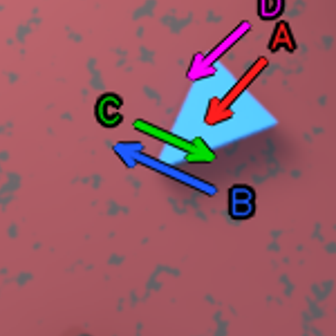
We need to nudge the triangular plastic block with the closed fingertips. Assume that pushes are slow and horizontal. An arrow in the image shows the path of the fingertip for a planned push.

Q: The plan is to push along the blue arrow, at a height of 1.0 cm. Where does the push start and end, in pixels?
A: From [212, 190] to [119, 148]

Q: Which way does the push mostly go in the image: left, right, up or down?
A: left

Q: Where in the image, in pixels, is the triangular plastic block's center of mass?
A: [213, 116]

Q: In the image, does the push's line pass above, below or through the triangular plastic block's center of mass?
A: Below it

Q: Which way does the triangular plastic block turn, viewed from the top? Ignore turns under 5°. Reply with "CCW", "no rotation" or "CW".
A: CW
